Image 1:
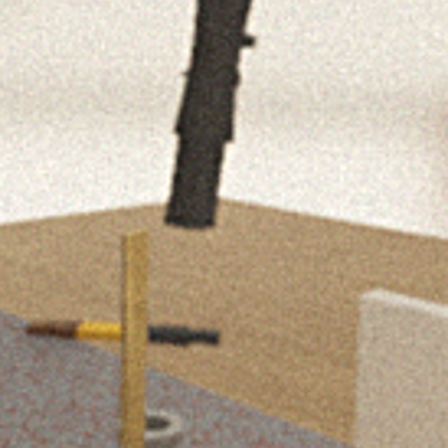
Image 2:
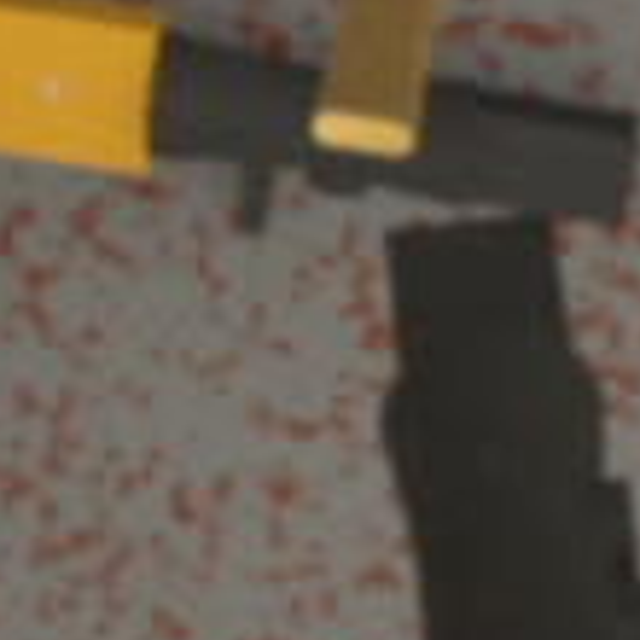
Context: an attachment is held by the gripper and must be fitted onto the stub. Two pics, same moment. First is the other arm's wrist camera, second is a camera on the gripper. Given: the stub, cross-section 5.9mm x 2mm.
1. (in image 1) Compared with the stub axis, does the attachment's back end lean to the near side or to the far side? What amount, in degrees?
Far side, 4°
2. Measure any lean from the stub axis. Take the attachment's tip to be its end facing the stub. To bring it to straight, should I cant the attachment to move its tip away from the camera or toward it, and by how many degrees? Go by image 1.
Tip away from the camera, 4°
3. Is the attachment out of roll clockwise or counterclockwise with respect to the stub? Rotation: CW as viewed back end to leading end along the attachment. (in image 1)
Counterclockwise
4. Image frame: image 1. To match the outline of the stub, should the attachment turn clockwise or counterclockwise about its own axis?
Clockwise
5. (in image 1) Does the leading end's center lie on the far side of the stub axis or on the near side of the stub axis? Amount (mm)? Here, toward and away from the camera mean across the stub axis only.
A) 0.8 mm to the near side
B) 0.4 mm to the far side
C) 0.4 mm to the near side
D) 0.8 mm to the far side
D
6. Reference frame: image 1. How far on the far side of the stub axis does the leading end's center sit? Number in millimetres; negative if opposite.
0.8
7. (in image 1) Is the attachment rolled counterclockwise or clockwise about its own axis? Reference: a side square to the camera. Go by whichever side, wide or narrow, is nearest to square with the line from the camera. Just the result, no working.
Clockwise
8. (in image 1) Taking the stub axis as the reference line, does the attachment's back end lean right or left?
Right
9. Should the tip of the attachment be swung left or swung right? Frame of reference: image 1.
It should be swung right.
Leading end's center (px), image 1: [189, 227]
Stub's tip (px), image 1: [136, 232]
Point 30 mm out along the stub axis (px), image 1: [139, 71]
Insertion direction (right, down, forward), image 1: [-0.03, 1.00, 0.06]
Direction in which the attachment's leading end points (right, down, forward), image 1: [-0.15, 0.99, -0.02]
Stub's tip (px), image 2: [363, 134]
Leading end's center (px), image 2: [470, 260]
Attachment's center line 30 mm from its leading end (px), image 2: [512, 560]
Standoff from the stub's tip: 1.0 mm
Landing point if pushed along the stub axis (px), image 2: [471, 253]
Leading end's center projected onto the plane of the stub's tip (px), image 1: [189, 232]
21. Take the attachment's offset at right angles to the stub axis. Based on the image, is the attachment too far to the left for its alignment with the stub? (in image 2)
No
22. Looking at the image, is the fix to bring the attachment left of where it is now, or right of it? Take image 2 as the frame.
The fix is to bring it left.
